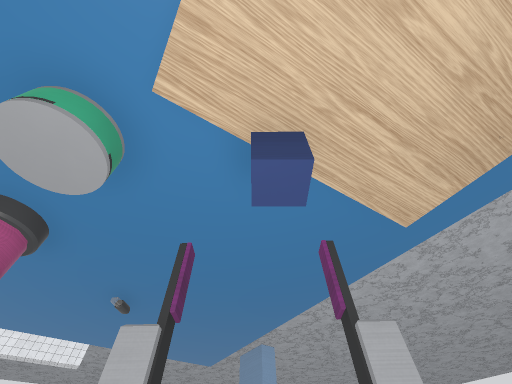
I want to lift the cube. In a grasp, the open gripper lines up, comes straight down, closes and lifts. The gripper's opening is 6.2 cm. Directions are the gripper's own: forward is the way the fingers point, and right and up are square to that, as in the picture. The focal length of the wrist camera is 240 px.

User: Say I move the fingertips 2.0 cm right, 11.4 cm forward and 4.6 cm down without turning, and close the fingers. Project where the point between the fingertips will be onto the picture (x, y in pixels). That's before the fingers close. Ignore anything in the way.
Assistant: [275, 182]

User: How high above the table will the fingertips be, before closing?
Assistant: 1.6 cm

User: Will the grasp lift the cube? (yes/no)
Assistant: yes

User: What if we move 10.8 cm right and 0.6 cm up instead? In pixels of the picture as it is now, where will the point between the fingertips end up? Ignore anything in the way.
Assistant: [483, 234]

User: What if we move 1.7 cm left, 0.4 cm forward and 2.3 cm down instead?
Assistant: [226, 267]
